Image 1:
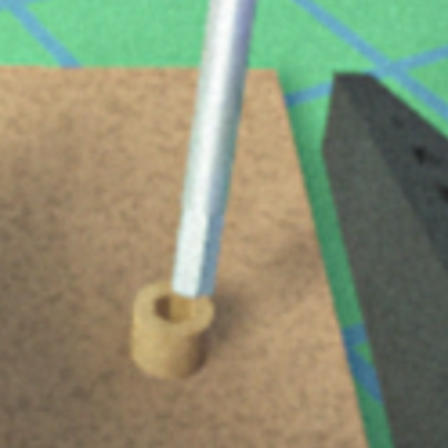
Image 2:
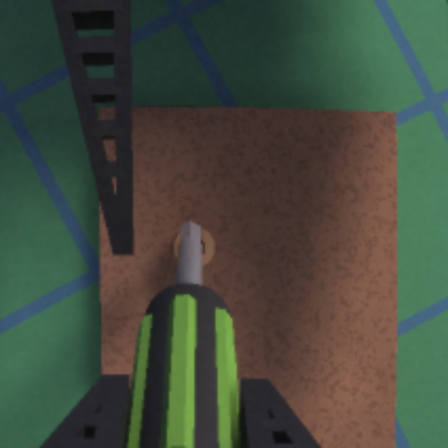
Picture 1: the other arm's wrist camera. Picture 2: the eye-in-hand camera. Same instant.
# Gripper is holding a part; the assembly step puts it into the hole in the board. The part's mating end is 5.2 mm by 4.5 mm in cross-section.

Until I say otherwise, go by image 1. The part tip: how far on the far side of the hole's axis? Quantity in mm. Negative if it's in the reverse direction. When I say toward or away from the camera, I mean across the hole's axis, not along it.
-3
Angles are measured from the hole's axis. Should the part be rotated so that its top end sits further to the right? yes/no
no
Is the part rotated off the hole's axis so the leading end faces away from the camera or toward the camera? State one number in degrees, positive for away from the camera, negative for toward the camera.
-23
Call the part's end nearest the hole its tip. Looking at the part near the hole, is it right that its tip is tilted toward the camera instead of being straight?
Yes
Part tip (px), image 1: (192, 291)
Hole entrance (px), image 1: (173, 308)
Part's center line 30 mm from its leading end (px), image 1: (229, 35)
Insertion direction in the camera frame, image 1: [0.00, 0.82, 0.57]
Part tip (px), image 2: (190, 231)
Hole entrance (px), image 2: (194, 247)
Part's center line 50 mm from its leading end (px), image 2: (187, 328)
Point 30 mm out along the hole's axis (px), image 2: (209, 245)
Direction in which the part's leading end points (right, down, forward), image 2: [0.02, -0.51, 0.86]
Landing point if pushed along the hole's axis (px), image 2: (187, 231)
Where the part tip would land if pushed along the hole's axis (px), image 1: (188, 329)
